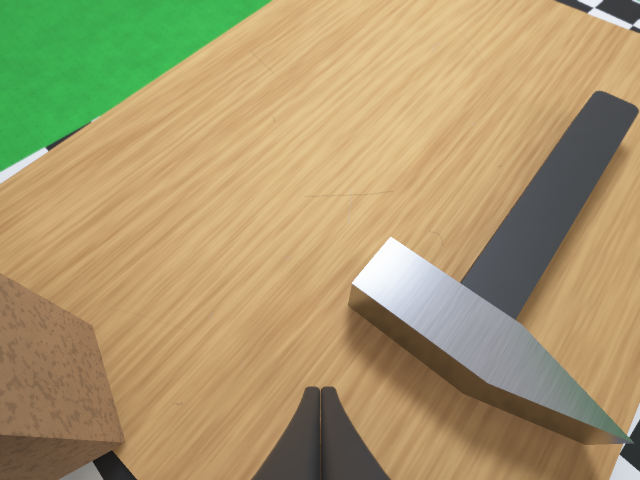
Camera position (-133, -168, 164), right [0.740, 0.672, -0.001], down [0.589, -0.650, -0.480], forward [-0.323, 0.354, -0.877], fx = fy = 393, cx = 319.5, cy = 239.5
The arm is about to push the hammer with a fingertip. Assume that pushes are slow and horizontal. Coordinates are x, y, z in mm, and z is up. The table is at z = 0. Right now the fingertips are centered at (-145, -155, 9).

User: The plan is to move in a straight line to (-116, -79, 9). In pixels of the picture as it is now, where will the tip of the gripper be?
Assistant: (496, 305)

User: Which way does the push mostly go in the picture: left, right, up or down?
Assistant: right

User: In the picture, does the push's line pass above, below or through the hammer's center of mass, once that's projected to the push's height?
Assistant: Through it

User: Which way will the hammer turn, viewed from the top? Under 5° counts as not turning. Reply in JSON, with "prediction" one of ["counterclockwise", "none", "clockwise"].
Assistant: {"prediction": "none"}
